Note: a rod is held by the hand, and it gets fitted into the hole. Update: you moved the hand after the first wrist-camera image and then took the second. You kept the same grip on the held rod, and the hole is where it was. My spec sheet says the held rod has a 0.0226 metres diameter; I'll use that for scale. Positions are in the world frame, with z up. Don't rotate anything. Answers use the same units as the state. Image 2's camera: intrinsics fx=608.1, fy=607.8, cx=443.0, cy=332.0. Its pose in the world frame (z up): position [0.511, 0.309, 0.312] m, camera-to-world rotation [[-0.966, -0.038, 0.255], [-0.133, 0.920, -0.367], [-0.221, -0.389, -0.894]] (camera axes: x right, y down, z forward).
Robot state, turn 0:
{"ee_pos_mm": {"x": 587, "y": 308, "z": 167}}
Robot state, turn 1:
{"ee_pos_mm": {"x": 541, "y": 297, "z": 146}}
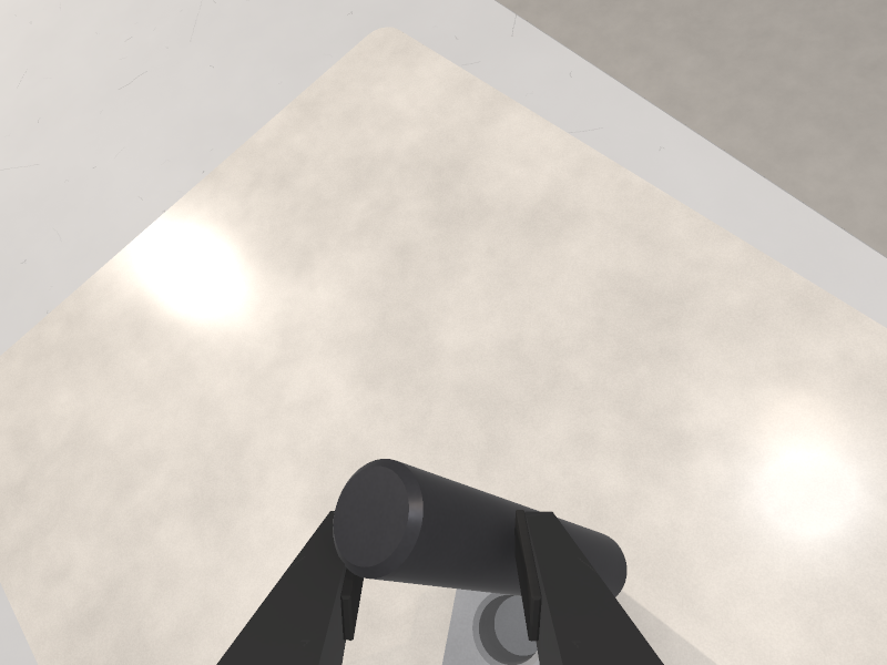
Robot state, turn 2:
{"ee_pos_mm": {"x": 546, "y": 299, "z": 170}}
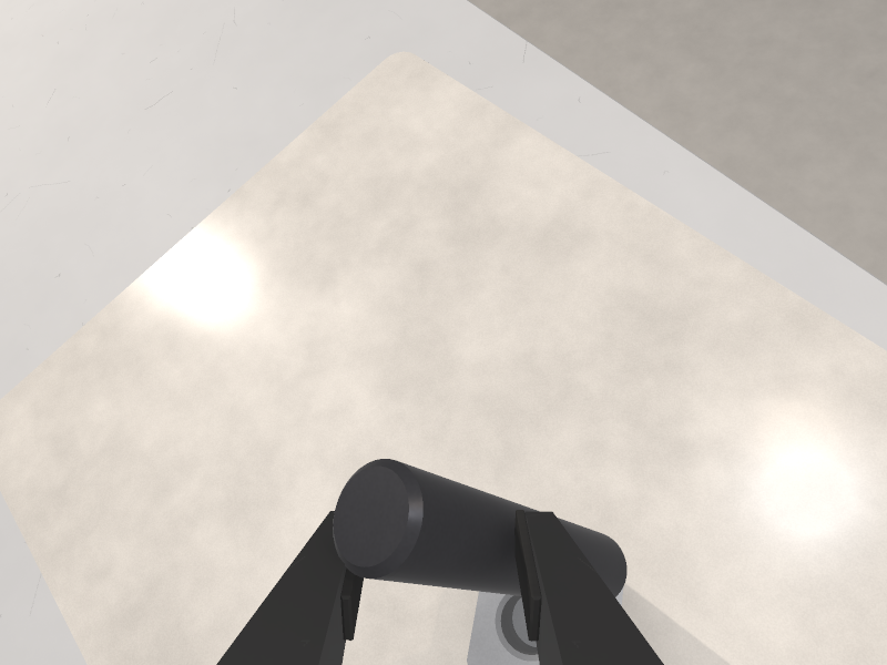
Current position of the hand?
{"x": 546, "y": 299, "z": 170}
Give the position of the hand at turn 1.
{"x": 541, "y": 297, "z": 146}
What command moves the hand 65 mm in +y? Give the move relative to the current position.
{"x": 0, "y": 65, "z": 0}
